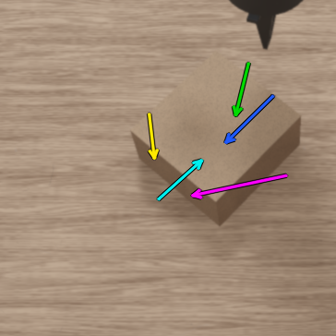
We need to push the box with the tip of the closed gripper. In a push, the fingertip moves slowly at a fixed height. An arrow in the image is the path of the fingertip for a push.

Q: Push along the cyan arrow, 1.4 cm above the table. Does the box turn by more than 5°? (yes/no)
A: no
